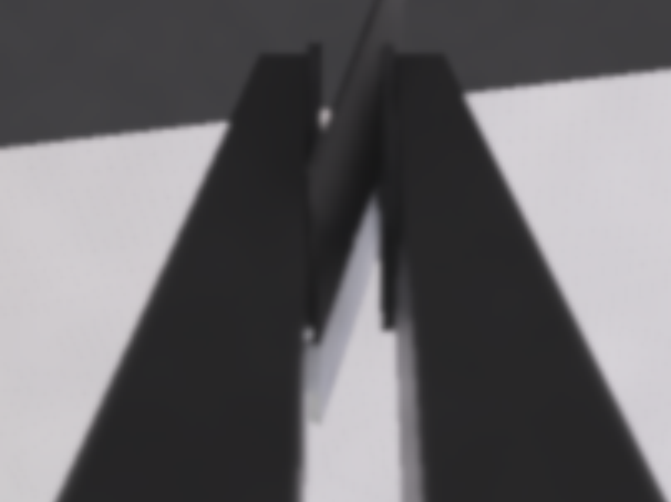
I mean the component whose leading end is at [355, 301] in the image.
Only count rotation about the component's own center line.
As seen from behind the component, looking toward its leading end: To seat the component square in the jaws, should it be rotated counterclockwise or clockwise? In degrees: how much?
counterclockwise, 16 deg

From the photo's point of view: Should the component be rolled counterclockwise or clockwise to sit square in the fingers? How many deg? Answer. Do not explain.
counterclockwise, 16 deg

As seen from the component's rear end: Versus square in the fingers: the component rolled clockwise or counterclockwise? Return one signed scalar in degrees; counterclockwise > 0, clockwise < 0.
-16

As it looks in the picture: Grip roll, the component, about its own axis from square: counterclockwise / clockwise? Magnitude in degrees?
clockwise, 16 deg
